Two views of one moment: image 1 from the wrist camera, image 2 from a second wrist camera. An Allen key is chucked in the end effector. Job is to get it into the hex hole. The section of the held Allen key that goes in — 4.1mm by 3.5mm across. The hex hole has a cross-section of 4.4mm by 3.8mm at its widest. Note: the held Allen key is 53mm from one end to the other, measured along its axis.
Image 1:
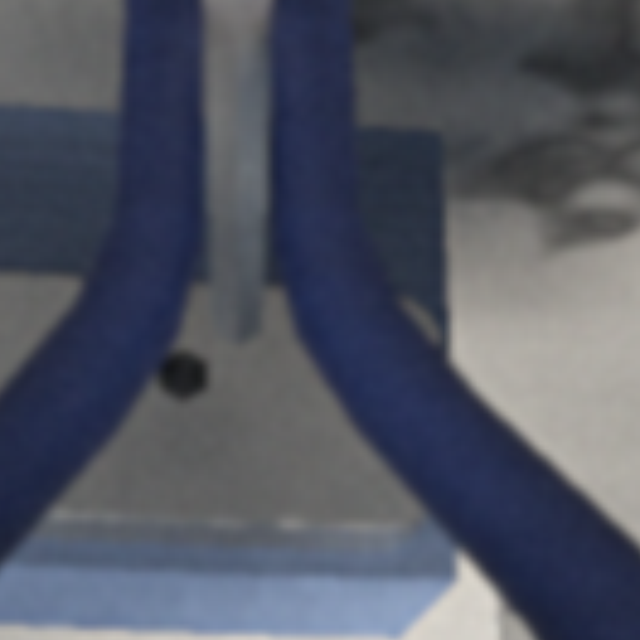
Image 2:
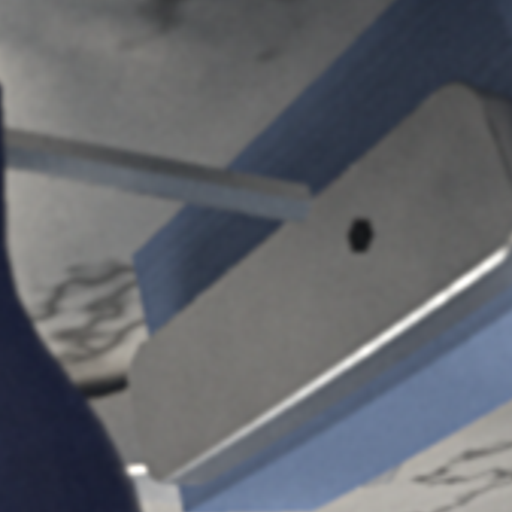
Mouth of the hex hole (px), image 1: (182, 375)
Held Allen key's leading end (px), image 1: (237, 322)
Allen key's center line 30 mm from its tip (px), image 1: (237, 80)
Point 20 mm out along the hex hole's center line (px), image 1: (211, 276)
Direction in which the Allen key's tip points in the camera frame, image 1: [0.00, 0.59, 0.81]
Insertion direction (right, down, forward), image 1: [-0.12, 0.48, 0.87]
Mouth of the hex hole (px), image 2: (360, 235)
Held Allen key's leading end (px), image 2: (303, 204)
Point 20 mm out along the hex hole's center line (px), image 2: (210, 212)
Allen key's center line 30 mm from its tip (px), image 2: (17, 150)
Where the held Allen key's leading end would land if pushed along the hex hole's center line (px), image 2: (376, 216)
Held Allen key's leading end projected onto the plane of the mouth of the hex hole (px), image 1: (221, 370)

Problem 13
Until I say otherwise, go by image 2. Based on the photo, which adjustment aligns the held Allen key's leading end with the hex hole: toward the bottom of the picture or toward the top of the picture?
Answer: Down

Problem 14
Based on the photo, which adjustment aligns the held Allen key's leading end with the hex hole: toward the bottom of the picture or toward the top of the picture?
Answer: Down

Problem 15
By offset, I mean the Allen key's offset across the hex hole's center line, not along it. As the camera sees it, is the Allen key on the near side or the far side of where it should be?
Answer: the near side

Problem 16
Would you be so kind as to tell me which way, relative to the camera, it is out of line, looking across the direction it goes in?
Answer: Toward the camera

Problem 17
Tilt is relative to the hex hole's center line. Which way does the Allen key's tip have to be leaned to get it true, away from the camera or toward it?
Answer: Away

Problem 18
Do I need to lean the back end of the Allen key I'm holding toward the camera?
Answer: Yes.

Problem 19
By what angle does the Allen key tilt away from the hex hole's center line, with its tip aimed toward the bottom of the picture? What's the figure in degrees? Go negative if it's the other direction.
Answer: 1

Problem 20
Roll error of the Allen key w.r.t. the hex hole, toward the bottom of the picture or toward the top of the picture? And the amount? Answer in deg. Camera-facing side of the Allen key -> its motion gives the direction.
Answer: 0°

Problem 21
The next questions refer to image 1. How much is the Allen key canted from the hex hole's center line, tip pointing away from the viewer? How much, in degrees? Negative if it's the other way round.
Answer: -5
